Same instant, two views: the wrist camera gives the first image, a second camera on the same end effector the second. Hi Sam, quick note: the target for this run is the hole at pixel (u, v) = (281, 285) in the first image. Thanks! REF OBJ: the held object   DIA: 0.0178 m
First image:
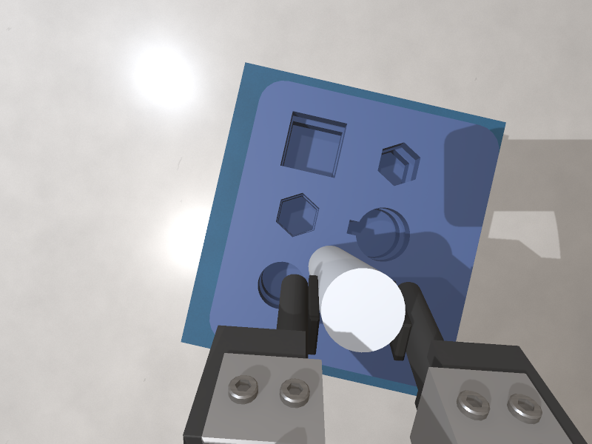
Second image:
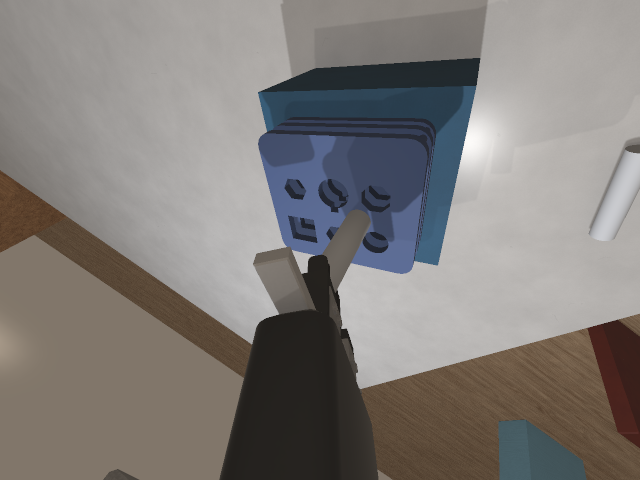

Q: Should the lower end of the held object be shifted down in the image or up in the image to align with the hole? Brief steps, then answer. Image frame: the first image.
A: Leading end at [329, 266], hole at [281, 285]
Gap along the axis ≈ 0.2 mm
Pushed straight in, it lands at [329, 266]
Its miss has a component of 18.5 px up in the image
Scale that way ≈ 2.39 px/mm
Offset = 18.5 / 2.39 = 7.7 mm
So: down
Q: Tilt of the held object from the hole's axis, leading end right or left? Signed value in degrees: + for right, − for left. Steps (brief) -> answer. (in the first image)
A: Leading end at [329, 266]
50 mm back along its center line: [344, 286]
If it were straight, that would be at [344, 286]
The difference has a component of 0.0 px right
At about 3.46 px/mm, that's 0.0 / 3.46 = 0.0 mm
Its tail end leans asin(0.0 / 50) = 0° that way
So: 0
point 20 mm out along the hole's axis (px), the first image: [279, 294]
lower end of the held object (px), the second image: [358, 220]
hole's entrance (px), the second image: [375, 242]
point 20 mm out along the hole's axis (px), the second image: [366, 260]
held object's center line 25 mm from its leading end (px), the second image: [346, 241]
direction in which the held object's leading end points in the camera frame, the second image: [0.40, -0.62, 0.68]
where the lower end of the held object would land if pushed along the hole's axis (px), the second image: [358, 220]
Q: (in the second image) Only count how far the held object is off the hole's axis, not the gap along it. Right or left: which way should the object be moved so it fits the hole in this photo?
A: right
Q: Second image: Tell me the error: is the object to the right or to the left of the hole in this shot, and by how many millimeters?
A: To the left, 17.8 millimeters
